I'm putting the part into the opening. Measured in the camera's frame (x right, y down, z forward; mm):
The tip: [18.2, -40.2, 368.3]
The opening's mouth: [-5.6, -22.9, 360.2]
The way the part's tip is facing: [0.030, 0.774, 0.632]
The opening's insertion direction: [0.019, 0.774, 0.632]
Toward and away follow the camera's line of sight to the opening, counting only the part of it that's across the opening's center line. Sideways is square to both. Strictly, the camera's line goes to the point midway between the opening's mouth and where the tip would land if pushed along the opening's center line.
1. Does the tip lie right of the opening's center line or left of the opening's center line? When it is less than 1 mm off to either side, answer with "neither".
Right
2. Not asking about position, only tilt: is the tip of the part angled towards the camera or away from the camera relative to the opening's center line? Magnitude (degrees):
0°
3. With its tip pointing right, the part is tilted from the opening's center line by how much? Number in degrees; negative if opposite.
1
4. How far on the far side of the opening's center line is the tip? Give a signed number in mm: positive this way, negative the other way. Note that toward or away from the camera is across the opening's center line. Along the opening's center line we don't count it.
17.4
